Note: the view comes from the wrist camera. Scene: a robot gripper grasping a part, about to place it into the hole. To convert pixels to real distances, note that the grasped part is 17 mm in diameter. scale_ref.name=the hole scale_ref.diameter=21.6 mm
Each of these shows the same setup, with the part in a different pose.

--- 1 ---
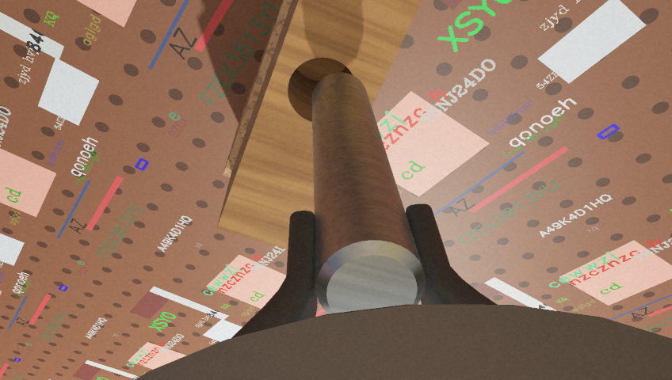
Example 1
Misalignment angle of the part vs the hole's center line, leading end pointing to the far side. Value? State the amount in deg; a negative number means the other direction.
3
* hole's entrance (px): [322, 91]

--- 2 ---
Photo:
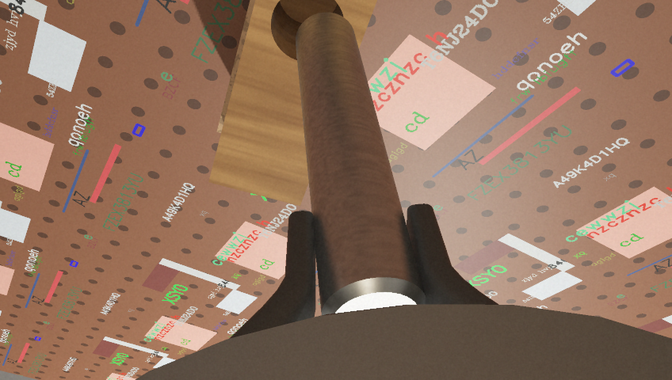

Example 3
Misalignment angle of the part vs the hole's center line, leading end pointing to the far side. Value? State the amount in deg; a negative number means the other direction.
-10
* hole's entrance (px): [307, 26]

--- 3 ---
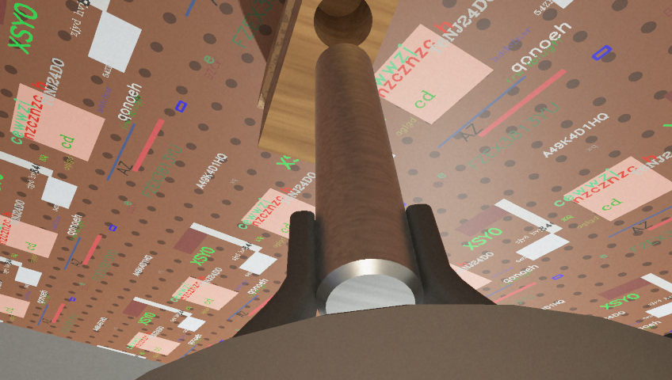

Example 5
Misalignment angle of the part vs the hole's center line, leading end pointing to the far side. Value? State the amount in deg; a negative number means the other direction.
0
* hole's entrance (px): [343, 21]

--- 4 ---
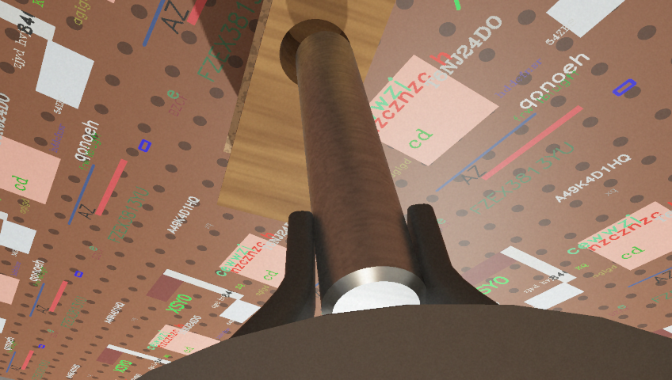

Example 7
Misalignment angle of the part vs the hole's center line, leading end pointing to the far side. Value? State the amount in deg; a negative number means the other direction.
-5
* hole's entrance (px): [315, 55]

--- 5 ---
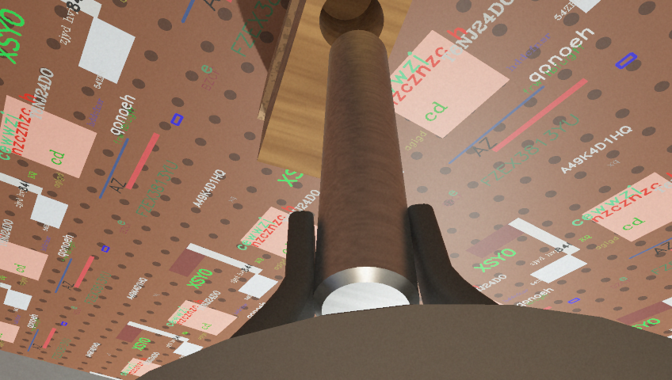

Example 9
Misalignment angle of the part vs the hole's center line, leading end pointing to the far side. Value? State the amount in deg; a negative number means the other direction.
-5
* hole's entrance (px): [351, 21]

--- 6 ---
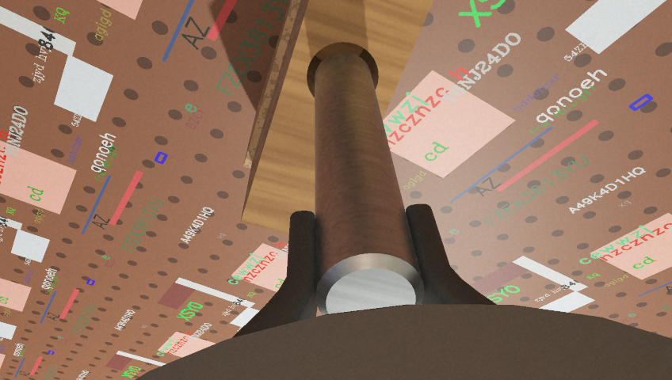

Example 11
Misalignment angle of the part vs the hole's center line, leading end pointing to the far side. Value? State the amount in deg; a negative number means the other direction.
0
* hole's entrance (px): [342, 77]

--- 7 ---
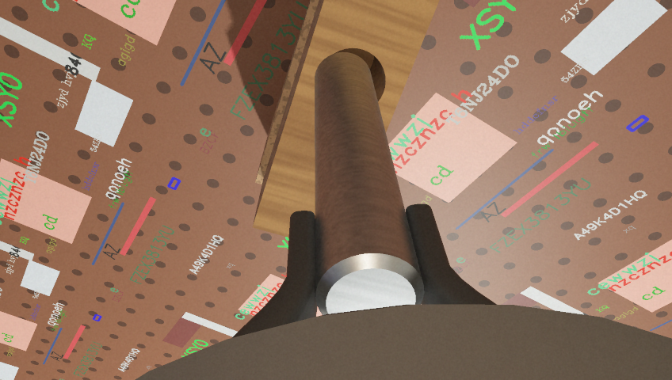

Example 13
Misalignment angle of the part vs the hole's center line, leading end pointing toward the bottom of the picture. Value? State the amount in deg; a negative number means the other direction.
-7
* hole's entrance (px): [352, 82]
